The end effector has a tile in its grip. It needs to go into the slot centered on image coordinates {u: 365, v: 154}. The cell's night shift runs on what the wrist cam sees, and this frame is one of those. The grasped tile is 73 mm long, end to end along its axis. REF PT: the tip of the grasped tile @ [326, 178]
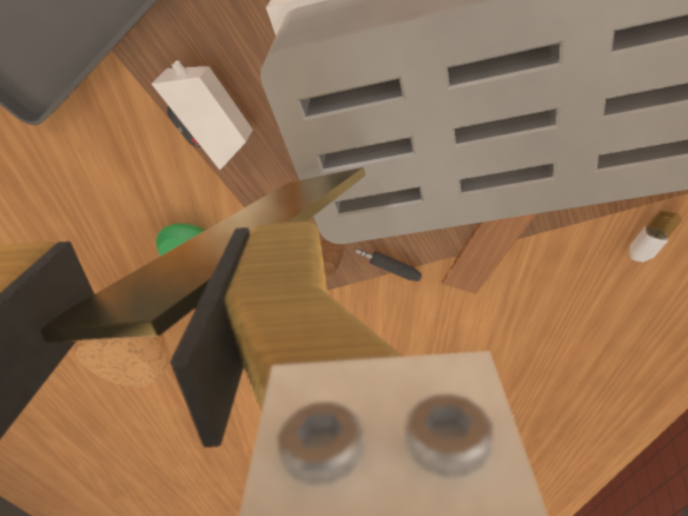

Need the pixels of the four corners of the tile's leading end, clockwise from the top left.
[289, 182], [364, 166], [366, 175], [291, 189]
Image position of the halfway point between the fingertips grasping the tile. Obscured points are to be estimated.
[165, 269]
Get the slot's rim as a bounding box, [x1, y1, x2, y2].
[318, 138, 413, 170]
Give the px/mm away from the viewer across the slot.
3.5
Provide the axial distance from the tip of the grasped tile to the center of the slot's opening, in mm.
3.9 mm
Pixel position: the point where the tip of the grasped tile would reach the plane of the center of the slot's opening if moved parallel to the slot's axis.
[327, 170]
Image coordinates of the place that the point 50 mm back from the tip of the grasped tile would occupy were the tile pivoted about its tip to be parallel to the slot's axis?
[302, 337]
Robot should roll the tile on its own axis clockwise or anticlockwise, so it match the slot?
clockwise
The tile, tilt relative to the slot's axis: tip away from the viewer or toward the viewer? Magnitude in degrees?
away, 16°
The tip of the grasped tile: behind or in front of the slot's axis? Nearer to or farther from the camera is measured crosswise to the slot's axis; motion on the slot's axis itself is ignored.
behind
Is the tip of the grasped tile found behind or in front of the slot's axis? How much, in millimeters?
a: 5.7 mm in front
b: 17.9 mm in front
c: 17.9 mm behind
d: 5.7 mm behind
d
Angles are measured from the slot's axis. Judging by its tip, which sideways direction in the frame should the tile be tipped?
Left
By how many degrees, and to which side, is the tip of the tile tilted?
19° to the right
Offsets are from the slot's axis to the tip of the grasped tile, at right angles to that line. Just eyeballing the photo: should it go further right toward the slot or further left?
It should go further right.
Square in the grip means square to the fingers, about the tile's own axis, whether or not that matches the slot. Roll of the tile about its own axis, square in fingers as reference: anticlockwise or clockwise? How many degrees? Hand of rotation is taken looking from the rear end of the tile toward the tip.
anticlockwise, 11°
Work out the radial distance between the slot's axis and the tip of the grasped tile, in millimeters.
10.8 mm
